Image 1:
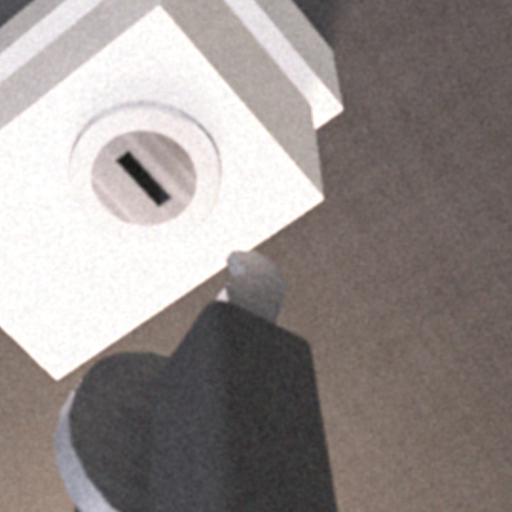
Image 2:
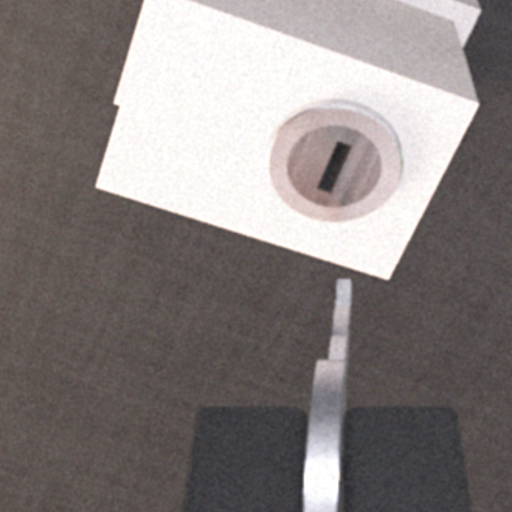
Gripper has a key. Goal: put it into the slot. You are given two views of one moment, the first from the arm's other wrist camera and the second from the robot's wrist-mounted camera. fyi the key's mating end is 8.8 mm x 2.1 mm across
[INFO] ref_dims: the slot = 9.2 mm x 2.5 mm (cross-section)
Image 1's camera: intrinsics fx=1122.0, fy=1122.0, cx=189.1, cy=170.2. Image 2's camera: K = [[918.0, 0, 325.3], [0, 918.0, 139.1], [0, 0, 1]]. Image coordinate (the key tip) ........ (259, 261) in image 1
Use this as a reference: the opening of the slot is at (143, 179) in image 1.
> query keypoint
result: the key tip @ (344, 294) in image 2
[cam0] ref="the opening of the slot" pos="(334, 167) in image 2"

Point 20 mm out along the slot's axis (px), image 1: (129, 251)
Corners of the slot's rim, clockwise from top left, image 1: (114, 160), (128, 150), (172, 197), (158, 207)
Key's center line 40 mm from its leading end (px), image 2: (328, 462)
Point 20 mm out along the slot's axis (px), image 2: (333, 242)
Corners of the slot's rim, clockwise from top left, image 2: (337, 140), (352, 145), (331, 193), (316, 188)
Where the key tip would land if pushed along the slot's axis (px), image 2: (344, 258)
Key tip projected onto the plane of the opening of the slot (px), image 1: (259, 227)

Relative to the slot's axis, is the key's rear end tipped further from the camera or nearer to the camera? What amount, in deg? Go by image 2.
Nearer, 10°

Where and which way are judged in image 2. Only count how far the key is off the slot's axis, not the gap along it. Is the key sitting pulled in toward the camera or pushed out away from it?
Pushed out away from the camera, 17 mm.

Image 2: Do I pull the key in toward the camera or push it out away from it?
Pull it in toward the camera, 17 mm.

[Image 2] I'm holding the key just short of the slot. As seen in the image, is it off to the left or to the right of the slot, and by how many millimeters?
To the right, 2 mm

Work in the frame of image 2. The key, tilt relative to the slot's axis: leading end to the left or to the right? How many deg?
Right, 3°

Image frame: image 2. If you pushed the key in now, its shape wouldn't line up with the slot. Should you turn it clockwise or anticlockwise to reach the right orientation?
Turn it clockwise.

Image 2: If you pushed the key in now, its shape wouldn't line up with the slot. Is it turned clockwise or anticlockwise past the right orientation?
It's turned anticlockwise past it.
